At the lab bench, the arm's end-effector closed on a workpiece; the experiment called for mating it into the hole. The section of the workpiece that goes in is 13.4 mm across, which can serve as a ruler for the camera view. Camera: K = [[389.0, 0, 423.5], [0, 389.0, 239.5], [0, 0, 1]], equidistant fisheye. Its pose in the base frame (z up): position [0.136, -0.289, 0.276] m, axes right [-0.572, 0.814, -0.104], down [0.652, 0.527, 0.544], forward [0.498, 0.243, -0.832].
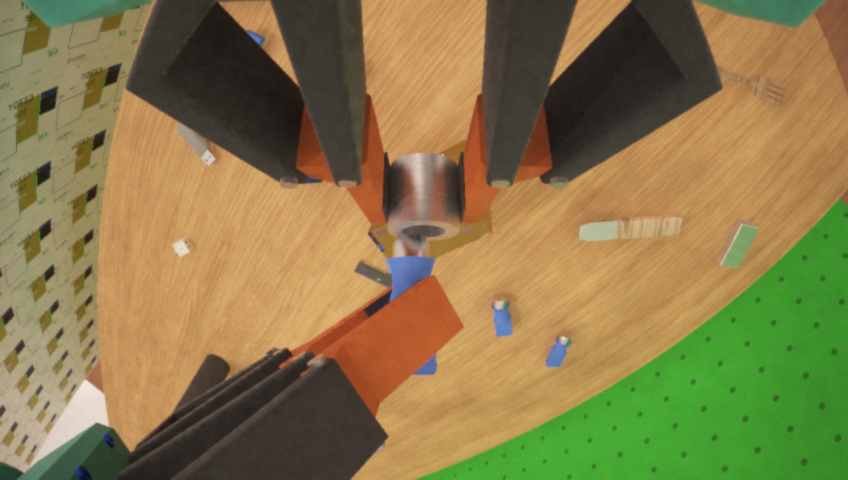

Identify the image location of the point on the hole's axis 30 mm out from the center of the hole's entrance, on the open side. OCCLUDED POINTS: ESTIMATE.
(423, 319)
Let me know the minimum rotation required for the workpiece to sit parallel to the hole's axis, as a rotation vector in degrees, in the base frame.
[2, -1, -1]
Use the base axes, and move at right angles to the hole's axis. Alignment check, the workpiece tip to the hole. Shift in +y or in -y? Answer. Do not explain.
+y
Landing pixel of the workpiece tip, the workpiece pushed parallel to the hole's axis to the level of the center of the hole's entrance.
(411, 235)
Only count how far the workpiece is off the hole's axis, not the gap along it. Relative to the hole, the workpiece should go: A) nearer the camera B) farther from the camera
A
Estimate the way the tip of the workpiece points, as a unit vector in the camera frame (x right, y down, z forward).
[-0.02, -0.97, 0.22]
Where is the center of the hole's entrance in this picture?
(423, 231)
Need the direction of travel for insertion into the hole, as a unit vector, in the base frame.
[-0.50, -0.44, -0.75]
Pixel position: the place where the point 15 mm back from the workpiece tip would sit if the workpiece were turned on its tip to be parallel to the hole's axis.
(410, 278)
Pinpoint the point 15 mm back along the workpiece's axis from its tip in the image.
(411, 278)
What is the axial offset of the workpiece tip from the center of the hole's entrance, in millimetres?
0.4 mm
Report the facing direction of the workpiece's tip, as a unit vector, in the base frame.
[-0.51, -0.47, -0.72]
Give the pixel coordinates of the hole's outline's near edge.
(424, 225)
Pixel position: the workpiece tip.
(411, 236)
